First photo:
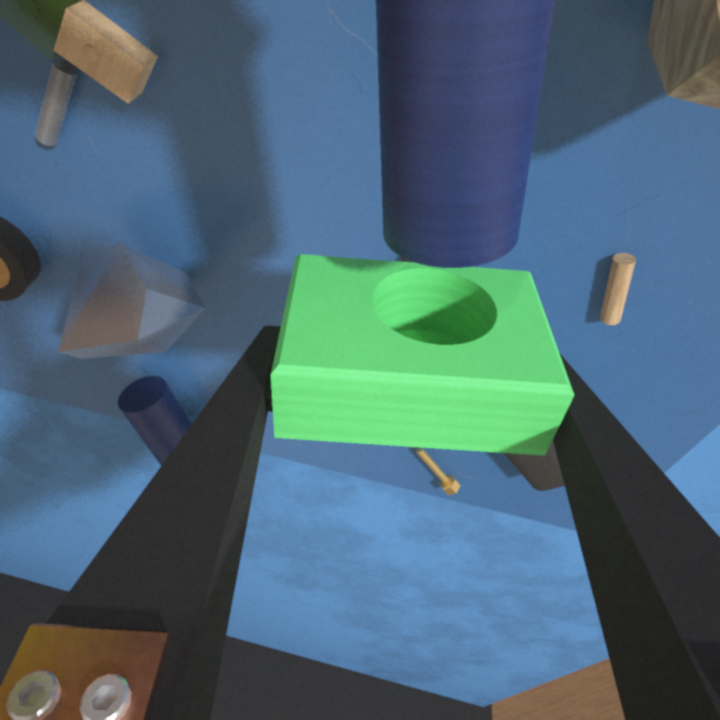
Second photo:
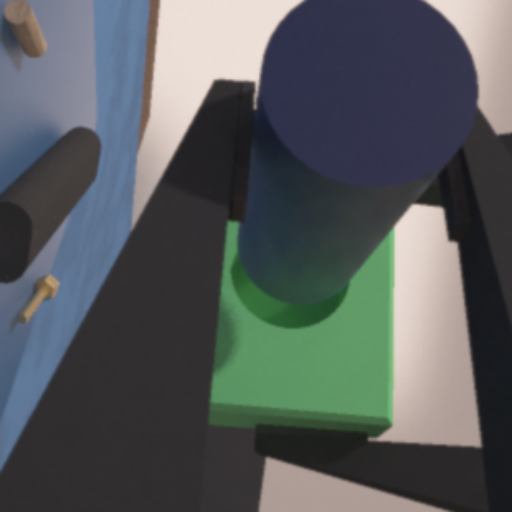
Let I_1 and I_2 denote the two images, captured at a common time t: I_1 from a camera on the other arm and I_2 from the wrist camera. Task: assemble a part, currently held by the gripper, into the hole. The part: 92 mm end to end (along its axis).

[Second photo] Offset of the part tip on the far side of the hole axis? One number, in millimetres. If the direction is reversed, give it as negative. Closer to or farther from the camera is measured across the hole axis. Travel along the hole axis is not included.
0.2
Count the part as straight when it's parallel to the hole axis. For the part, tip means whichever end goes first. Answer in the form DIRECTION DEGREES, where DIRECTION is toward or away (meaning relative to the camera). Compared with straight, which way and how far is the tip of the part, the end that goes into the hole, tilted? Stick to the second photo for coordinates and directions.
away 7
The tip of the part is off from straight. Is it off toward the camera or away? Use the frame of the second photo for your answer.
away
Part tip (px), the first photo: [449, 231]
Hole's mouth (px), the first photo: [434, 303]
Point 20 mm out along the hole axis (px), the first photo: [450, 226]
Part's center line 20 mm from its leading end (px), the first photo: [455, 134]
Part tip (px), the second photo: [299, 241]
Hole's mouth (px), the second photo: [290, 269]
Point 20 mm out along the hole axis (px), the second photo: [300, 240]
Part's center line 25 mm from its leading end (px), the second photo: [312, 213]
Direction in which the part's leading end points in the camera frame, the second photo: [-0.06, 0.32, 0.95]
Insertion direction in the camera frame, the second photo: [-0.08, 0.43, 0.90]
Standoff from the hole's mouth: 18.8 mm
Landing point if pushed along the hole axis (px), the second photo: [290, 268]
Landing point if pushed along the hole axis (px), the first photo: [435, 303]
